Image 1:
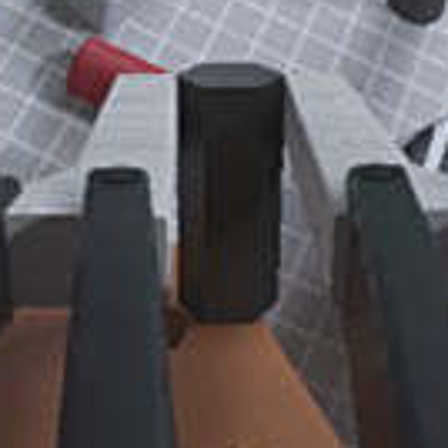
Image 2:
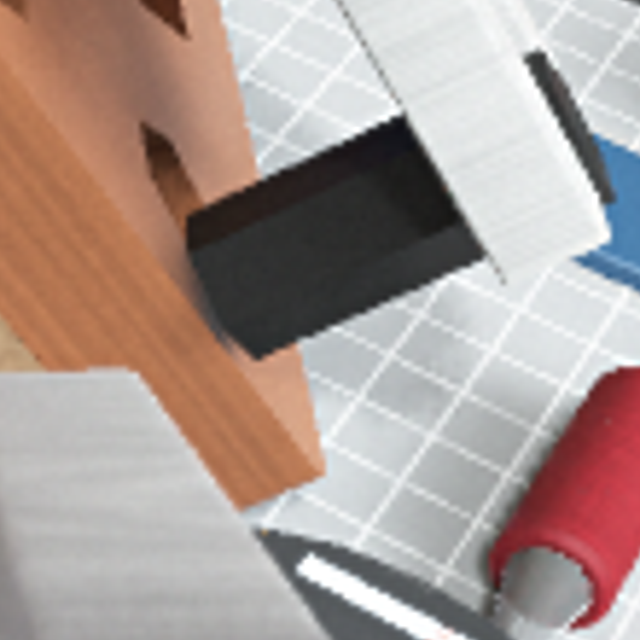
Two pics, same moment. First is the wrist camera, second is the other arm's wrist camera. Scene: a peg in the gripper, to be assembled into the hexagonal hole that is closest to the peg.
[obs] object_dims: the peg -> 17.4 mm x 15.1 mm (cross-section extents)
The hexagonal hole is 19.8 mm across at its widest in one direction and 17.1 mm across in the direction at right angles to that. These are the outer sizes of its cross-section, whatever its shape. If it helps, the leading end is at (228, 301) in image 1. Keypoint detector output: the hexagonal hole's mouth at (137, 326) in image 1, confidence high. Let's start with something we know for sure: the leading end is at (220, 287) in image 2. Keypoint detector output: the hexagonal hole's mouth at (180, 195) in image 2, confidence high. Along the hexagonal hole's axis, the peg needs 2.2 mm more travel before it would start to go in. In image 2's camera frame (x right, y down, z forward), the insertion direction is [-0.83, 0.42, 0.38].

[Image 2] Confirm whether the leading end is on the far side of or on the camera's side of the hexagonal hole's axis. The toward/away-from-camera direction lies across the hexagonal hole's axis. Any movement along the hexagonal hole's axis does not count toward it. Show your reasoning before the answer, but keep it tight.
Image 2: leading end at (220, 287), hexagonal hole at (180, 195)
Image 1: leading end at (228, 301), hexagonal hole at (137, 326)
Let g be the gap along the axis, d the offset away from image 2's camera, and s the offset downward in image 2
s ≈ 11.0 mm
In image 2 it looks -0.4 mm out along the axis: 0.98 g + 0.22 d = -0.4
In image 1 it looks 15.7 mm across the axis (right is positive): -0.85 d + 0.52 s = 15.7
Solving: g = 2.2 mm, d = -11.7 mm
Final answer: camera's side
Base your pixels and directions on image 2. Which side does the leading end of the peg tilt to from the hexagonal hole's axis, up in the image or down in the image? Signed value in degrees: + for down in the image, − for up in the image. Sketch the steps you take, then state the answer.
Leading end at (220, 287)
30 mm back along its center line: (481, 168)
If it were straight, that would be at (481, 168)
The difference has a component of 0.0 px down in the image
At about 9.7 px/mm, that's 0.0 / 9.7 = 0.0 mm
Its rear end leans asin(0.0 / 30) = 0° that way
Final answer: 0
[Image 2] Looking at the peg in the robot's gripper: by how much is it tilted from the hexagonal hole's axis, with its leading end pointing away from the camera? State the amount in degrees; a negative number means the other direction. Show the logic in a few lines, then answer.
If it were straight, the peg would be seen about 77° from end-on
It's seen about 77° from end-on
Its rear end leans 77 - 77 = 0°
Final answer: 0
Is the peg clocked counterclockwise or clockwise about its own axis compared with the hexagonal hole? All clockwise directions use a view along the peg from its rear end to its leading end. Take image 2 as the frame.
clockwise
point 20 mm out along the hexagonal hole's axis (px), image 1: (134, 219)
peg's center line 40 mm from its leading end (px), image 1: (230, 78)
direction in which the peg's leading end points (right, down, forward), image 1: [0.01, 0.98, 0.22]
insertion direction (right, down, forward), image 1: [0.01, 0.98, 0.22]
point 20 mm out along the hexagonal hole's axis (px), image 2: (343, 117)
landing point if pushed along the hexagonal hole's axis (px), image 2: (202, 296)
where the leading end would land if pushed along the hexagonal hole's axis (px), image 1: (228, 312)
